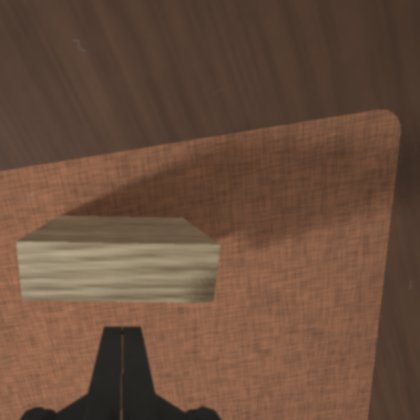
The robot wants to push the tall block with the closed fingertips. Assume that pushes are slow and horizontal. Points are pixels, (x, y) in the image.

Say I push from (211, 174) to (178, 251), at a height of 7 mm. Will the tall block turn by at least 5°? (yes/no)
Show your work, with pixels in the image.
In the image, it goes mostly down.
The center of mass is at (120, 250). Projected to the push's height, it's at (121, 238).
The push's line passes right of the center of mass.
Pushing down, right of the center of mass, turns it clockwise.
Answer: yes
